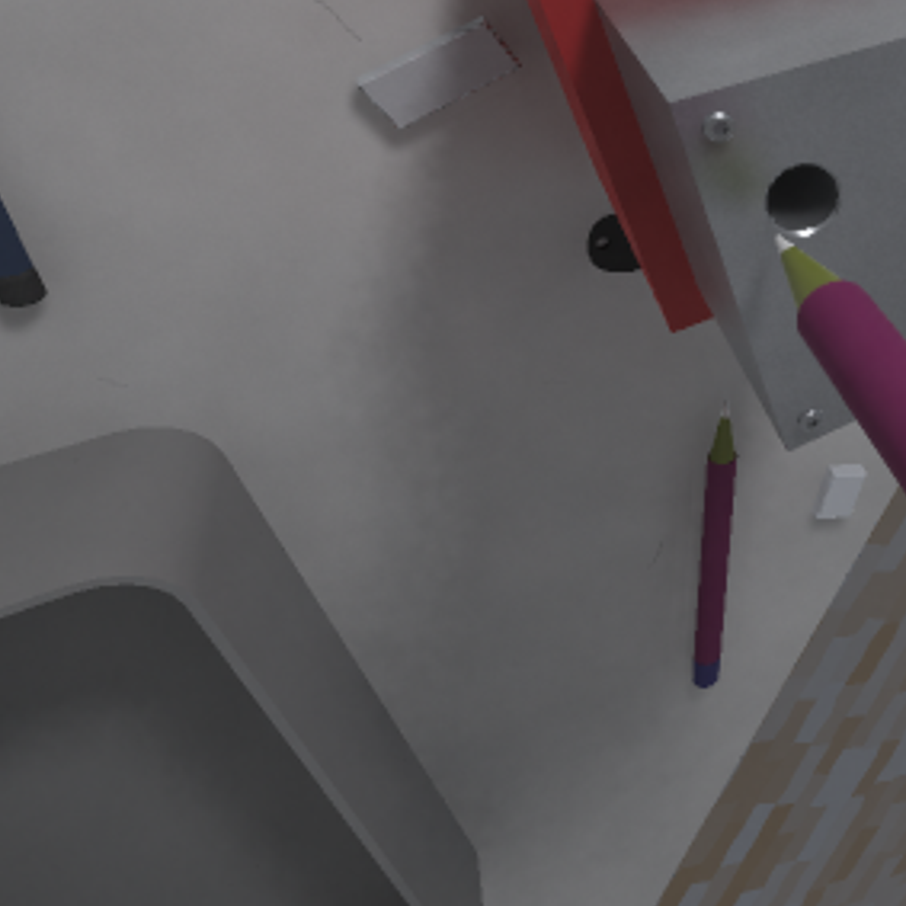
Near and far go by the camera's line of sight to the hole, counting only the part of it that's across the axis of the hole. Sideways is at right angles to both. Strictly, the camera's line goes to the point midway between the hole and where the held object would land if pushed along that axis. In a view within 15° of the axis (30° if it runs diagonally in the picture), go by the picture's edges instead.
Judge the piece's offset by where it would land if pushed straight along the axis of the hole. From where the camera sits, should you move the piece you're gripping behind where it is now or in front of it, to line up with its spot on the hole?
In front
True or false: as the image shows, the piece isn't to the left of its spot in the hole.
False
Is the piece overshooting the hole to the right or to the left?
left
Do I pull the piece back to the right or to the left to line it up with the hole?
right
